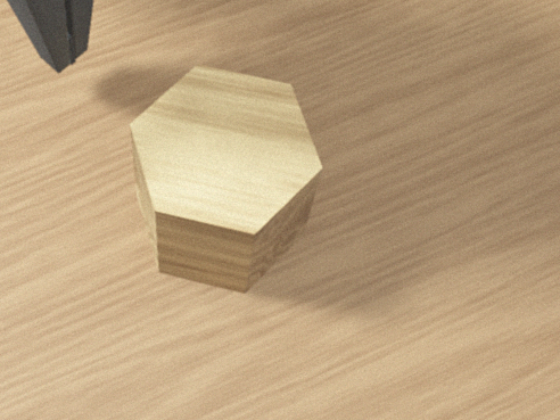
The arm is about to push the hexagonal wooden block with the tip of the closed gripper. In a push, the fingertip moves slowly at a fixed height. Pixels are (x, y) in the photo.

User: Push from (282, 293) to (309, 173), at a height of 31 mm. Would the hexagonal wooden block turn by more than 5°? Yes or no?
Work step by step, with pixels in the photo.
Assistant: In the photo, it goes mostly up.
The center of mass is at (221, 182). Projected to the push's height, it's at (223, 167).
The push's line passes right of the center of mass.
Pushing up, right of the center of mass, turns it counterclockwise.
Answer: Yes
